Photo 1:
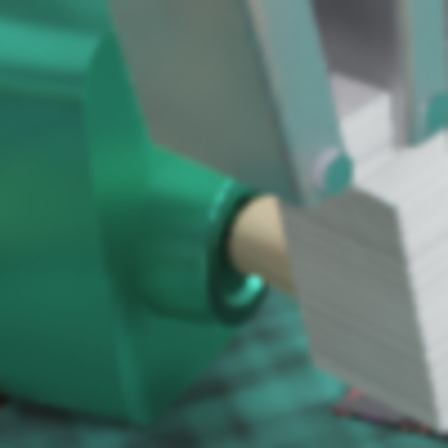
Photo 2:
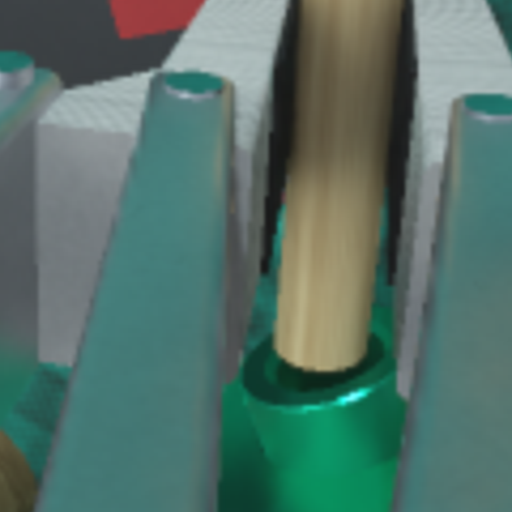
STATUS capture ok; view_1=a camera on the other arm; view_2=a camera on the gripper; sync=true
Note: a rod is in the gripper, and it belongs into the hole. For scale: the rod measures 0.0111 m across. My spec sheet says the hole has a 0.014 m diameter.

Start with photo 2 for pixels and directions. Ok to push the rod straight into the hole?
Not yet. Swing the rod's tail end 20° left and 6° farther from the camera, pivoting on its tip. Move the rod 2.4 mm farther from the camera. Then guide it straight in.
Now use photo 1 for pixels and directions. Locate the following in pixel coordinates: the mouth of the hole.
(245, 247)
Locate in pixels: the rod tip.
(261, 236)
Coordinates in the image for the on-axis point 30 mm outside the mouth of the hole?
(445, 282)
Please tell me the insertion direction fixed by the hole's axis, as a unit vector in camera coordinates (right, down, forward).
[-0.89, -0.08, 0.45]
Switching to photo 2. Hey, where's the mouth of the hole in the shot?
(327, 353)
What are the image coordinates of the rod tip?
(320, 344)
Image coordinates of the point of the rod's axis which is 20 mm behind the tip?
(334, 202)
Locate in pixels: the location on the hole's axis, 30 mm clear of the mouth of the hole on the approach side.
(256, 143)
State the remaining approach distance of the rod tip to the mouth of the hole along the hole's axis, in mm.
2.9 mm
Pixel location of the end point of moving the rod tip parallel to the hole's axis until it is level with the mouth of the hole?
(327, 363)
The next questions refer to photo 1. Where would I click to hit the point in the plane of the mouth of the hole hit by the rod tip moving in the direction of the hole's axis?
(242, 232)
